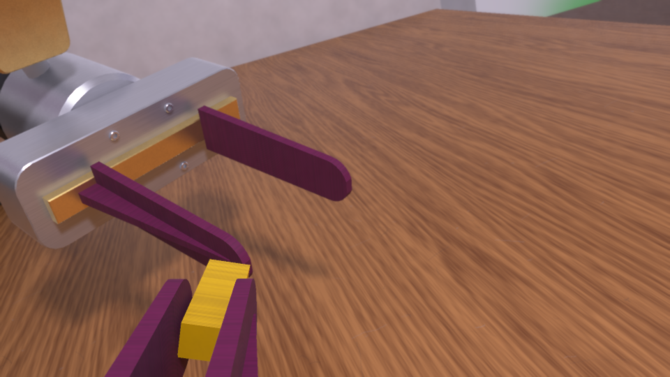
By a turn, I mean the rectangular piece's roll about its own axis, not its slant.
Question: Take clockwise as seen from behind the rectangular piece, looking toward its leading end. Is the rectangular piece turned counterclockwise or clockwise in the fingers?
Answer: Clockwise
